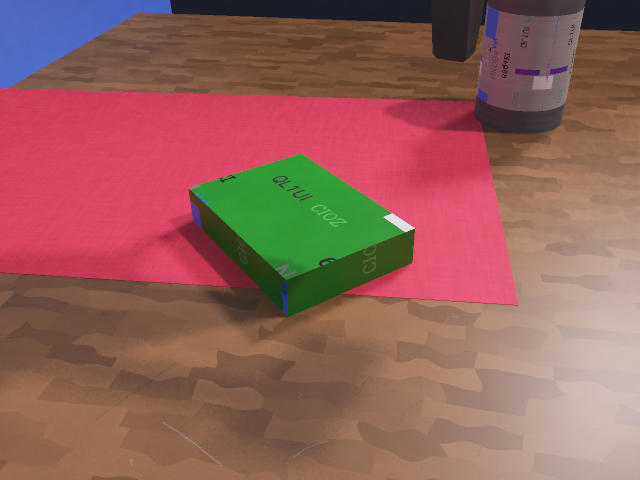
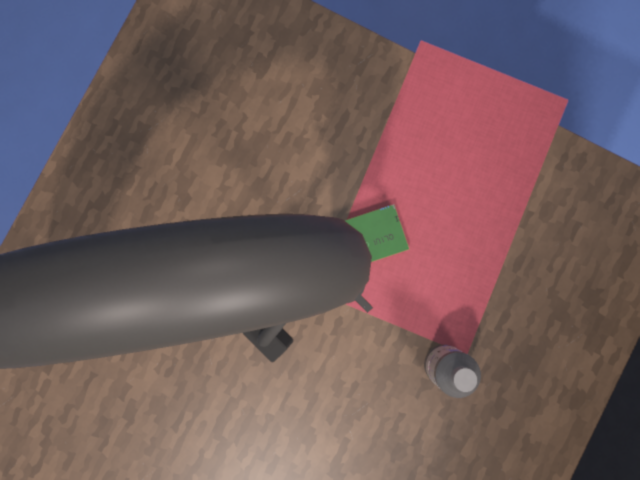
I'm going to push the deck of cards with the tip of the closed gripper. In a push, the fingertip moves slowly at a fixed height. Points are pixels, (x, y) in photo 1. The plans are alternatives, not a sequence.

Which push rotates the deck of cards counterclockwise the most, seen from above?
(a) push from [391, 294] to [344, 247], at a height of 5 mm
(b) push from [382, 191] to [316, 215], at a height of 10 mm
(a)

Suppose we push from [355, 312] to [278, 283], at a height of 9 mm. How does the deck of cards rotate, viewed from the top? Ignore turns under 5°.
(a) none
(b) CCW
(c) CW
c

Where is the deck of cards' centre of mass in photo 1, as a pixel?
[295, 223]
